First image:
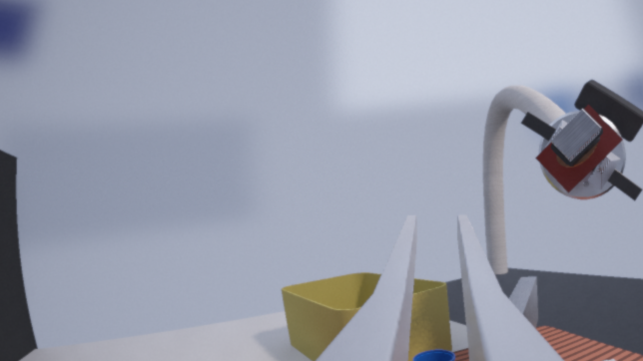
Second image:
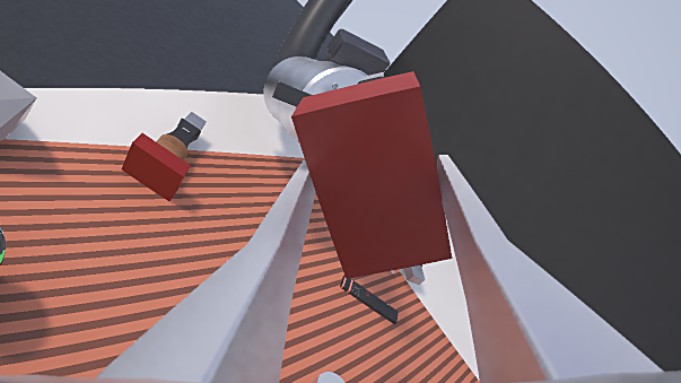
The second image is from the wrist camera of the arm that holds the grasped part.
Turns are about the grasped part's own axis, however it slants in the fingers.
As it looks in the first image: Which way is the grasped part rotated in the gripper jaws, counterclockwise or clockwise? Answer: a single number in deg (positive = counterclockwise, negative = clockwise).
-12.5
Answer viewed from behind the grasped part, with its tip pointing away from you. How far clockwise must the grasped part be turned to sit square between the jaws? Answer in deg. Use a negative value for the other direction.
12.5
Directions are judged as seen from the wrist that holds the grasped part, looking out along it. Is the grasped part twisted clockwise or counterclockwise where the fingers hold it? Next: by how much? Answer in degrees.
12.5° counterclockwise
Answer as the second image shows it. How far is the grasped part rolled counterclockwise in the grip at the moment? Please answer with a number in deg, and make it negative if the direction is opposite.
12.5
